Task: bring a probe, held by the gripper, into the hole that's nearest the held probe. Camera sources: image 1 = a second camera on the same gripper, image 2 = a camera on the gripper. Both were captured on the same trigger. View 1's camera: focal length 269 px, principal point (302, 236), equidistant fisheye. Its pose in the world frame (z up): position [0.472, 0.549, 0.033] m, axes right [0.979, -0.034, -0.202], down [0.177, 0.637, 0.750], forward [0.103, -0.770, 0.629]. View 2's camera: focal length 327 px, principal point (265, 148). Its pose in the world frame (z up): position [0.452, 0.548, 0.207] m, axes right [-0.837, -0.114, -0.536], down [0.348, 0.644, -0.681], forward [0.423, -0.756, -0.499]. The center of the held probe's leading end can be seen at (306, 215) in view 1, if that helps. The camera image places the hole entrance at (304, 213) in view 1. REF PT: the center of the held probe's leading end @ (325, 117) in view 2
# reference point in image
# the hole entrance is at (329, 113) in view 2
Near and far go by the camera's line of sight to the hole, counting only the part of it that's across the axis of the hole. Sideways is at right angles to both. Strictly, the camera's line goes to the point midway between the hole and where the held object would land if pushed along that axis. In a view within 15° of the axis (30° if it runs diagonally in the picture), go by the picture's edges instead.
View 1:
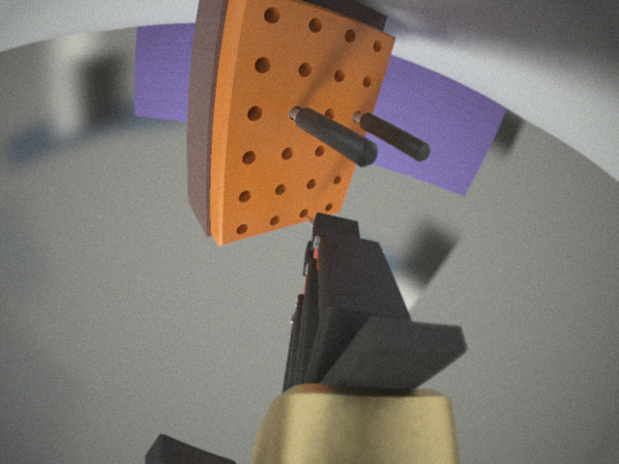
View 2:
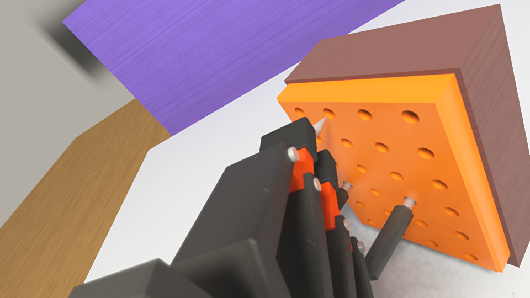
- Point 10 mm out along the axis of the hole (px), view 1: (313, 223)
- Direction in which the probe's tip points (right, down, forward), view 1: [-0.57, -0.61, 0.55]
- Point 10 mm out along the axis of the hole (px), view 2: (317, 128)
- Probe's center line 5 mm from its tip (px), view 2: (320, 124)
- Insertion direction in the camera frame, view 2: [0.60, -0.72, 0.34]
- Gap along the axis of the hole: 2.8 mm
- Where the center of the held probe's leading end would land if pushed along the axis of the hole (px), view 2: (329, 113)
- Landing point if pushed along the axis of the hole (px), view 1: (304, 213)
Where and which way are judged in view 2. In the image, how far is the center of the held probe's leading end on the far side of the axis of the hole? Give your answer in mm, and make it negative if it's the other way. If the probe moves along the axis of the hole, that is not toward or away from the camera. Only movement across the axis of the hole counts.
0.0
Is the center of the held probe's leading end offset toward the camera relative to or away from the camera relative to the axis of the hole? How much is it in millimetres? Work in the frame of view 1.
0.0 mm
